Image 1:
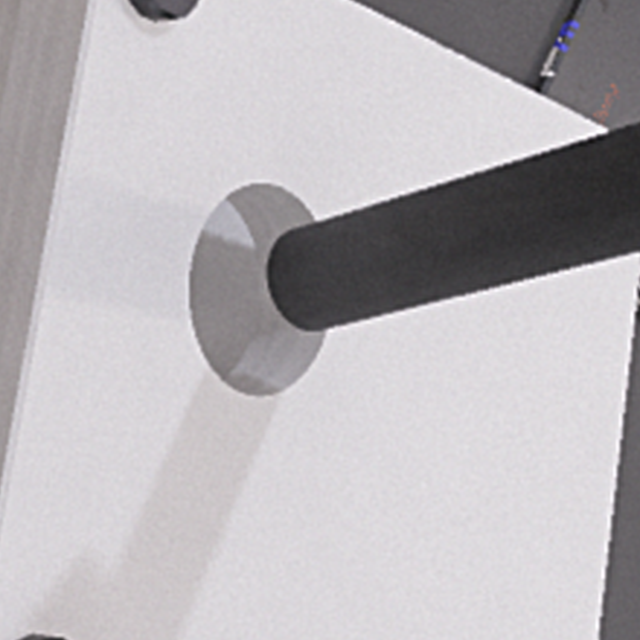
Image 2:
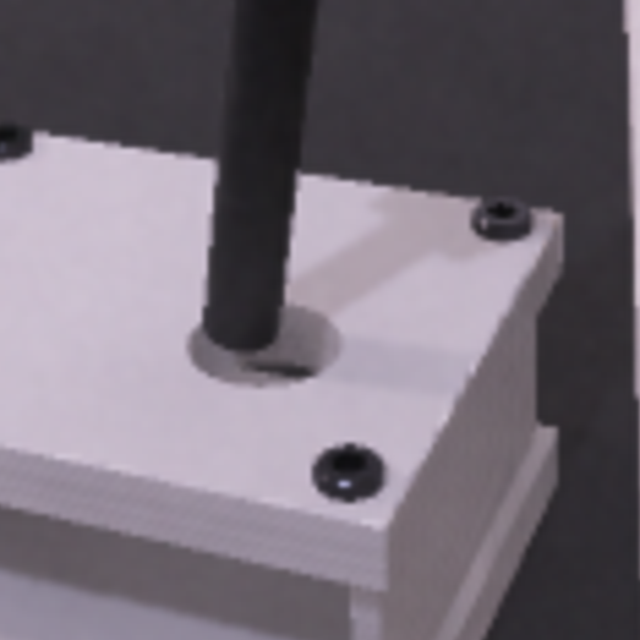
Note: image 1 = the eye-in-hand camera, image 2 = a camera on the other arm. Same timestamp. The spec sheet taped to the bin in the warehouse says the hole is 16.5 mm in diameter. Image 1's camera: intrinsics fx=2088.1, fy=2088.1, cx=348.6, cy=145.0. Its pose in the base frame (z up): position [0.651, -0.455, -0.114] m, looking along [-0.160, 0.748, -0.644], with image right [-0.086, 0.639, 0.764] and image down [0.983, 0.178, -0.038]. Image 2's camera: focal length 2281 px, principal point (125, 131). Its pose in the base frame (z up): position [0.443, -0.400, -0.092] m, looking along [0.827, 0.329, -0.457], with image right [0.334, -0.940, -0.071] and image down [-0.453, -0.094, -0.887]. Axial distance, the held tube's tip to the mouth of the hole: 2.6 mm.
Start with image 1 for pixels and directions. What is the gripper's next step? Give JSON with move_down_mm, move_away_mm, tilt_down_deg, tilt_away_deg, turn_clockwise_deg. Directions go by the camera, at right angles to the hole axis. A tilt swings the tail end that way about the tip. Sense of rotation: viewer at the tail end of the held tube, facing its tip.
{"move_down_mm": 0.8, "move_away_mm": -2.2, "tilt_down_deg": 10, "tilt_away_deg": 9, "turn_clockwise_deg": 0}
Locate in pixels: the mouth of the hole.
(263, 289)
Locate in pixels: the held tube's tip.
(308, 279)
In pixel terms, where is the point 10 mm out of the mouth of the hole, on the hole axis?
(363, 290)
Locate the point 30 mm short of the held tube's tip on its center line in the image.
(592, 200)
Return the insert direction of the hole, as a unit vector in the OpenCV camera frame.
[-0.76, 0.04, 0.64]
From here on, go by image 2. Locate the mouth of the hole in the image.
(264, 343)
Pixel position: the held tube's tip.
(241, 325)
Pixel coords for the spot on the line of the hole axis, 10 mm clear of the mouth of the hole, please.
(260, 261)
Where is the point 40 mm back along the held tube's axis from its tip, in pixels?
(273, 17)
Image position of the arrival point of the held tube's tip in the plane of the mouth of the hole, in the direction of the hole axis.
(242, 346)
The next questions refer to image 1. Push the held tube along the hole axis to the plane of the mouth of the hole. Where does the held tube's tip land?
(282, 279)
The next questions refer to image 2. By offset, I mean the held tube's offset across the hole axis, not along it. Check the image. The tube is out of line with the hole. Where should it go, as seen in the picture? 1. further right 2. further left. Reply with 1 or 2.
1
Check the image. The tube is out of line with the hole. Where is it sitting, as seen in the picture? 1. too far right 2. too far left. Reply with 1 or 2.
2
